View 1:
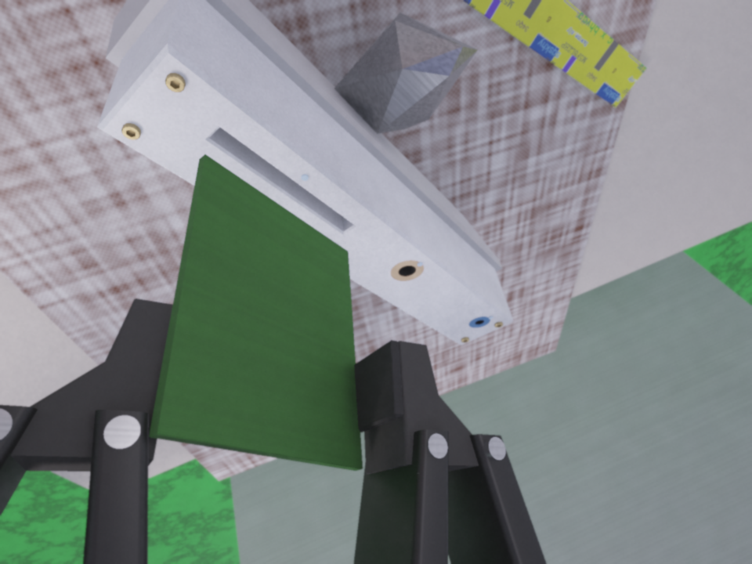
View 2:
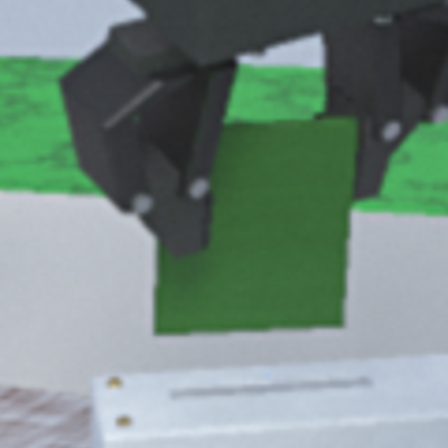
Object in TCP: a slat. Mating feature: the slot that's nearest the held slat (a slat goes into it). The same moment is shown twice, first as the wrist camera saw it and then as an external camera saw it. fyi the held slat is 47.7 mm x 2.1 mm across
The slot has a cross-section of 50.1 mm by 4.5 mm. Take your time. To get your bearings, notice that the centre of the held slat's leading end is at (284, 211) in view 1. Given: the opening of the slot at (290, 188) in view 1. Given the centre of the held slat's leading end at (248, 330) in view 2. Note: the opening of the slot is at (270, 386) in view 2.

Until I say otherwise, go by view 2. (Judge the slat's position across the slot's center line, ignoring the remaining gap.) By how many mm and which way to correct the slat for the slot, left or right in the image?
5.8 mm right
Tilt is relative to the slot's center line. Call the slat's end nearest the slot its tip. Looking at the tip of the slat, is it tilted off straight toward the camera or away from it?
Away
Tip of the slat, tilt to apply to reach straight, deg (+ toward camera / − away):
3°
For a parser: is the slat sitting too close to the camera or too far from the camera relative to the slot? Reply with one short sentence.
It is too far from the camera.
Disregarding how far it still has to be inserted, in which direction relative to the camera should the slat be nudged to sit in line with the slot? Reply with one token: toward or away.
toward
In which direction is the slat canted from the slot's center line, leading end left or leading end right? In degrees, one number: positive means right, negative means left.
-1
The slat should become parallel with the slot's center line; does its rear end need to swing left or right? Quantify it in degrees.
1 deg left
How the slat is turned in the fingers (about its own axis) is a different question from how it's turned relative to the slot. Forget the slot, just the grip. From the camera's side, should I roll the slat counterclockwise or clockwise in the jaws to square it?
counterclockwise
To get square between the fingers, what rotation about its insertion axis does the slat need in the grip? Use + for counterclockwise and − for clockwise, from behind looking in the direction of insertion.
25°
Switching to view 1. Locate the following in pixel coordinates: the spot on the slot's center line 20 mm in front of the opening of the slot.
(292, 241)
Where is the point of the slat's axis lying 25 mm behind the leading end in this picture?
(281, 295)
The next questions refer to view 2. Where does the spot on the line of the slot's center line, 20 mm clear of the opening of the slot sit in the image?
(272, 317)
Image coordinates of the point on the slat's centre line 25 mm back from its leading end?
(252, 245)
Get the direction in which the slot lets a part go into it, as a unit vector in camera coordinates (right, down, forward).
[0.01, 0.91, 0.42]
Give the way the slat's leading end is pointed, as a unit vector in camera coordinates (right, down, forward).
[0.00, 0.88, 0.48]
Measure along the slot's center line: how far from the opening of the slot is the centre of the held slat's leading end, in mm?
14.8 mm
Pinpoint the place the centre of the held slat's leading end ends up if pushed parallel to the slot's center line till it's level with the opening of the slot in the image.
(247, 381)
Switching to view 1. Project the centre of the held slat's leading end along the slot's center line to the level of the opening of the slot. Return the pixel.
(283, 171)
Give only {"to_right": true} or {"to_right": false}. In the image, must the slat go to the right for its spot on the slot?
{"to_right": true}
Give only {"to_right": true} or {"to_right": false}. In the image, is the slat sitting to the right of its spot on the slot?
{"to_right": false}
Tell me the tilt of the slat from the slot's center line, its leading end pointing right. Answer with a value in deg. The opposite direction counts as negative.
2
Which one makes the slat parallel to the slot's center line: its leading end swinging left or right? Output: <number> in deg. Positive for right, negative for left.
-2
